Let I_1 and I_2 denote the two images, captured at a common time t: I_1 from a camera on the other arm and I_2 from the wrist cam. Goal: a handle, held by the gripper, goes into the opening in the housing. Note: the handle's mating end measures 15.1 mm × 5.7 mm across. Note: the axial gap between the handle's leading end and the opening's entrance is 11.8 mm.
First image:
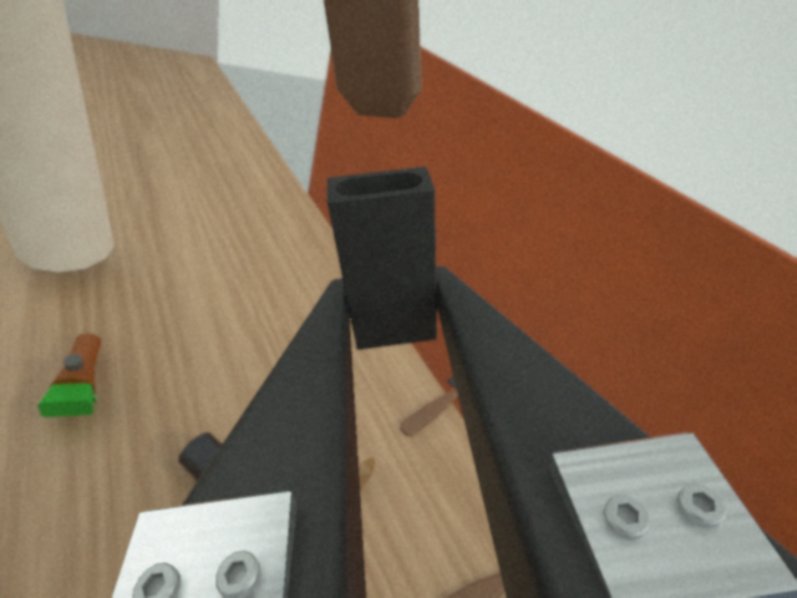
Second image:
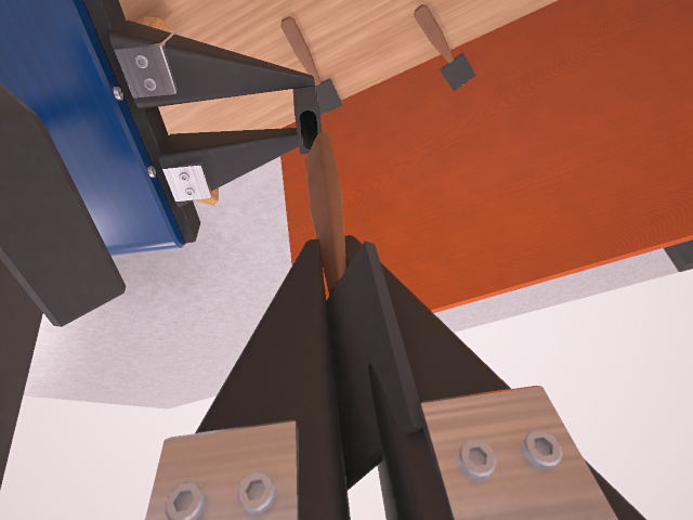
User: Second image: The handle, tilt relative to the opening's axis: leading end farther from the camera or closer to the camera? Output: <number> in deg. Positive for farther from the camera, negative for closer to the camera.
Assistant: 0
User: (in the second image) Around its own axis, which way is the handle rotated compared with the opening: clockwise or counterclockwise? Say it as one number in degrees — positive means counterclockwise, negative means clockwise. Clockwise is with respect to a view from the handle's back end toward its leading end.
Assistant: -30
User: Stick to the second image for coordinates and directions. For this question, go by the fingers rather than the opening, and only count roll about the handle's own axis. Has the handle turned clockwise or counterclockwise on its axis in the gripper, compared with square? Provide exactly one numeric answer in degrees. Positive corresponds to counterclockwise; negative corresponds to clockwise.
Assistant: -30
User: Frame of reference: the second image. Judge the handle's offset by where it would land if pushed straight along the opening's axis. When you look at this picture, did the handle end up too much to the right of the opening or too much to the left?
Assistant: right
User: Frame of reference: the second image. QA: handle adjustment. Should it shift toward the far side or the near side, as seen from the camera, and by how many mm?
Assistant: Near side, 2 mm
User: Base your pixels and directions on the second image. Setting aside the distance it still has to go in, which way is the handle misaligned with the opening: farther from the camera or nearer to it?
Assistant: Farther
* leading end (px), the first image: [380, 113]
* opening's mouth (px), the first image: [379, 183]
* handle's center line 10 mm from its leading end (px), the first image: [374, 47]
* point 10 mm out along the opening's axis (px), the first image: [373, 130]
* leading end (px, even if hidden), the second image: [317, 146]
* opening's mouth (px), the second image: [309, 130]
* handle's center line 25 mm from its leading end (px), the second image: [322, 177]
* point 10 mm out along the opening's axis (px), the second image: [310, 140]
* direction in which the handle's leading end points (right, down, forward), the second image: [-0.12, -0.65, 0.75]
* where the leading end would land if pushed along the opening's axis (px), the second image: [315, 134]
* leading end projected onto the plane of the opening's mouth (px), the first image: [386, 177]
